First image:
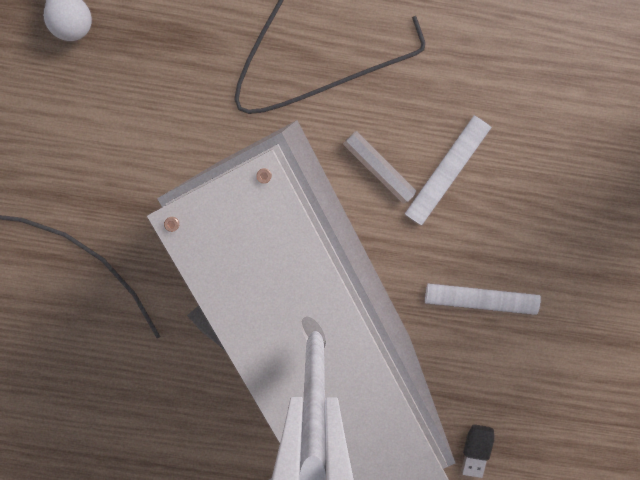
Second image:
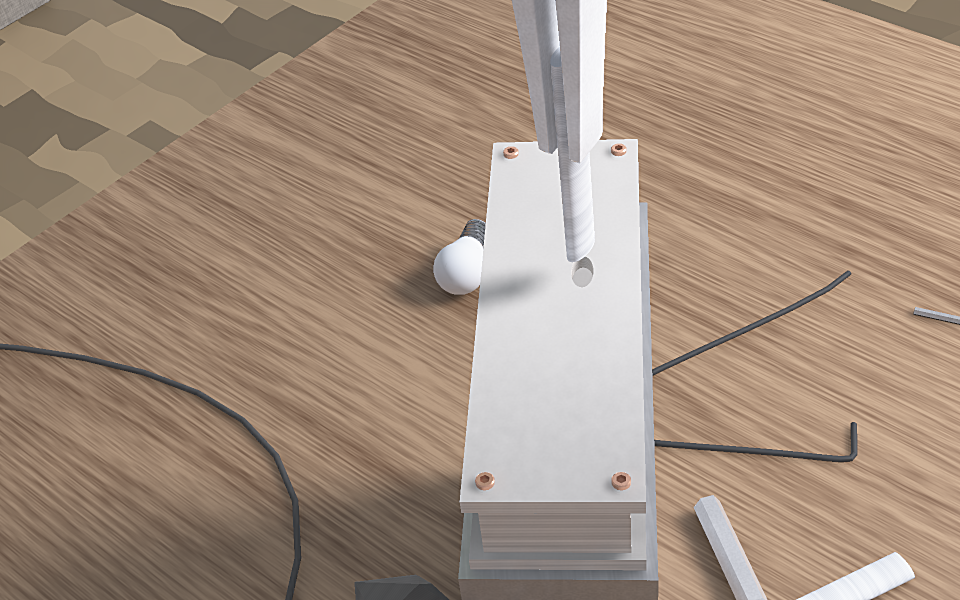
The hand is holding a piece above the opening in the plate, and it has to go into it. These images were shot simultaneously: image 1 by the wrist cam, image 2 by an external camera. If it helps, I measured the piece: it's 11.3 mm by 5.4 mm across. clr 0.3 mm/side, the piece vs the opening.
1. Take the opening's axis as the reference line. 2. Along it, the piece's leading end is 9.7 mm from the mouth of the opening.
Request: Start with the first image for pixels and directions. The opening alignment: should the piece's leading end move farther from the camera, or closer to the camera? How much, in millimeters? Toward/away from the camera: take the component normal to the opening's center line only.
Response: closer, 1 mm
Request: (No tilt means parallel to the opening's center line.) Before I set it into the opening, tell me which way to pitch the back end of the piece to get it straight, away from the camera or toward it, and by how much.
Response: Toward the camera by 2°
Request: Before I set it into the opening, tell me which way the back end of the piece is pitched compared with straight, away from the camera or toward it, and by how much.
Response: Away from the camera by 2°
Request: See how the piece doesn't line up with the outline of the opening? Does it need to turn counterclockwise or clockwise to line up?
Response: counterclockwise
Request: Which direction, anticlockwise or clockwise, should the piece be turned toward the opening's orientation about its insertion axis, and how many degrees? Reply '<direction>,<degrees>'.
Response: anticlockwise,29
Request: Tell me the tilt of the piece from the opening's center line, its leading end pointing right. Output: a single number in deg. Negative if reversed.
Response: 0
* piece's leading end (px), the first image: [315, 349]
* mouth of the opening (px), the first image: [313, 333]
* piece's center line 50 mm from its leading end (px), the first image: [313, 445]
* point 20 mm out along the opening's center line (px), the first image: [312, 359]
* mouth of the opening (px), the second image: [582, 271]
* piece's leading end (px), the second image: [580, 247]
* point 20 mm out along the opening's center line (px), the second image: [579, 214]
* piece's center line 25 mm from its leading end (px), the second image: [575, 175]
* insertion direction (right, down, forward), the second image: [0.09, 0.71, 0.70]
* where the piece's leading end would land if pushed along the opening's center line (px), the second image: [582, 275]
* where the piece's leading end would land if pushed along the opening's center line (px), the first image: [315, 337]
